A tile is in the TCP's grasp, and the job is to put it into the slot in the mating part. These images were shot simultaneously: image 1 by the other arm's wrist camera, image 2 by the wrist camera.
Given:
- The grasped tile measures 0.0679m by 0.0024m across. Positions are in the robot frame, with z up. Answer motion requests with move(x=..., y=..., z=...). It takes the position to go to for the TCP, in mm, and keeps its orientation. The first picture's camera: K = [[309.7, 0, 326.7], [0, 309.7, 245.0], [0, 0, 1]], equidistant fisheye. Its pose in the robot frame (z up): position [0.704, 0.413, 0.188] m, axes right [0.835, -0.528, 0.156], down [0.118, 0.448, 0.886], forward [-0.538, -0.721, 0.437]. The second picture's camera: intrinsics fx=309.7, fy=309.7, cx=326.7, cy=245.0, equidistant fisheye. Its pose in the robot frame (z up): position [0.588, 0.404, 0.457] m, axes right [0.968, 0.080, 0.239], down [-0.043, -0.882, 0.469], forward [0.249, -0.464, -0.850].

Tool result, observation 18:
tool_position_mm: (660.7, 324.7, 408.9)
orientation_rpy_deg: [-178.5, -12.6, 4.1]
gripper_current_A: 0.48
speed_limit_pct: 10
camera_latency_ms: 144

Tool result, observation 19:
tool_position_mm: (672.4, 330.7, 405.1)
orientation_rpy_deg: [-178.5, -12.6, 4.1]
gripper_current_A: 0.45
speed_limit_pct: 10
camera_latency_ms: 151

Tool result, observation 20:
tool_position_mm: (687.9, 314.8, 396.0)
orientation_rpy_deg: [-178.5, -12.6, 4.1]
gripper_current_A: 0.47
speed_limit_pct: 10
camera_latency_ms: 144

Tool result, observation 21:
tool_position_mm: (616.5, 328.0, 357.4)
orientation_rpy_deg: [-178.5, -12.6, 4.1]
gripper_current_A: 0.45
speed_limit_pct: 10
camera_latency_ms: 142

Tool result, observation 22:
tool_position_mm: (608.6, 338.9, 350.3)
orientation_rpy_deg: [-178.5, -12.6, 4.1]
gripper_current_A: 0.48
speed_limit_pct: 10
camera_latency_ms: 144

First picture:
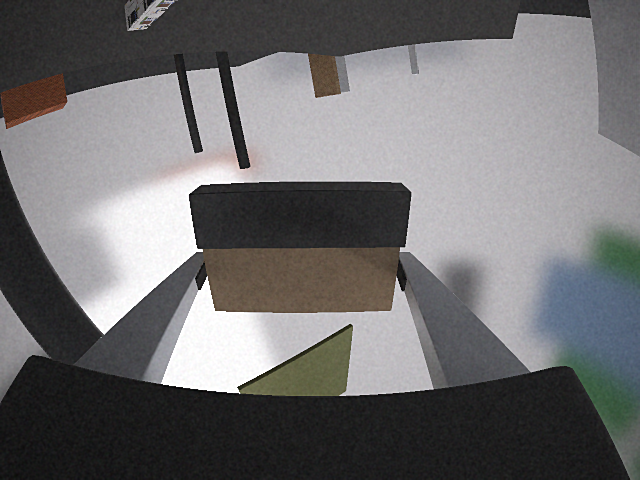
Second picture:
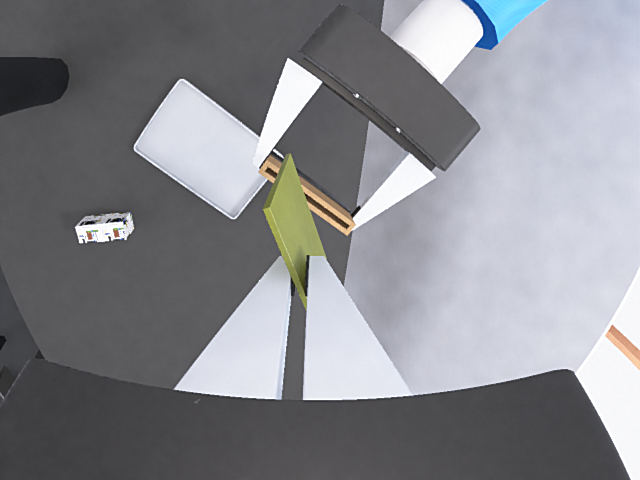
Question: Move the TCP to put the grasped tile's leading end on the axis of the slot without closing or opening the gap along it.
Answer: move(x=611.0, y=337.2, z=350.8)
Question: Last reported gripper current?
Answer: 0.48 A
